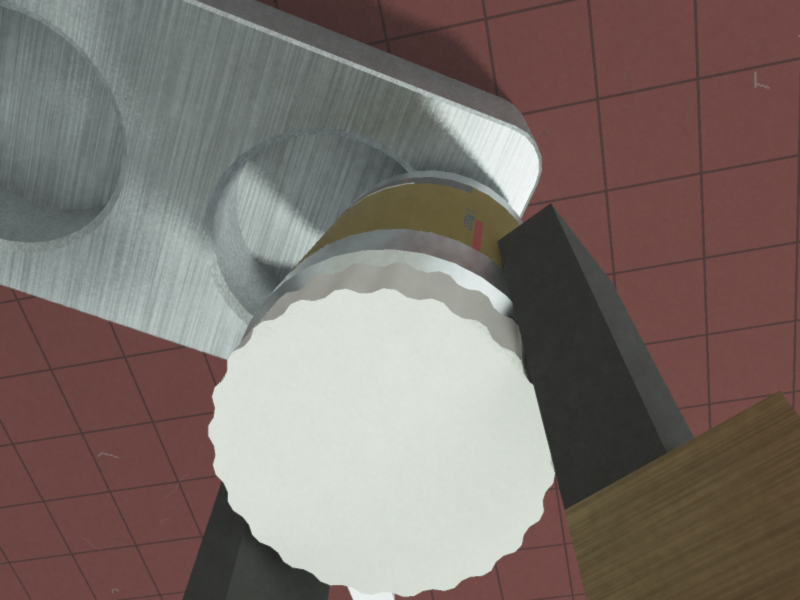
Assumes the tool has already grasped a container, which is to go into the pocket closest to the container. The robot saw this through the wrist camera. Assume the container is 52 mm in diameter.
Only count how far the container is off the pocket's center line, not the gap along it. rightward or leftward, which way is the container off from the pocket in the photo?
rightward

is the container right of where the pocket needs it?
yes

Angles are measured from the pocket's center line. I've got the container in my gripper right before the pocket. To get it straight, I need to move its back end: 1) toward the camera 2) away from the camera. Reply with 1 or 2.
2

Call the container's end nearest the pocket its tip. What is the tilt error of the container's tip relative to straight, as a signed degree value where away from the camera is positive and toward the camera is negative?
+5.8°

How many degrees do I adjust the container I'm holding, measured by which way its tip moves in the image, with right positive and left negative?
-6.3°

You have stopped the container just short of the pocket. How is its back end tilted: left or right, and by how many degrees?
Left, 6.3°
